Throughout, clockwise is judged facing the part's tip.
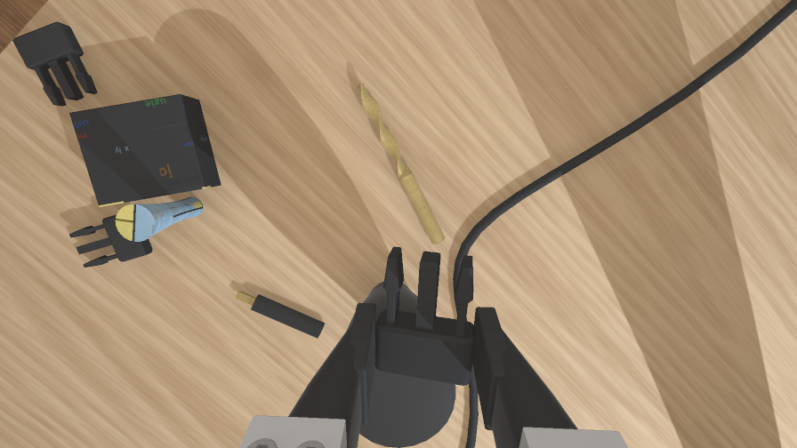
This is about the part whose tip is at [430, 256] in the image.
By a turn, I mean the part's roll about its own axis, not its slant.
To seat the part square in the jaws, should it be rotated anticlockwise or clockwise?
anticlockwise
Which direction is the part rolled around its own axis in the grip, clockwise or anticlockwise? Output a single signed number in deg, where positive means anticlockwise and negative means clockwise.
-9
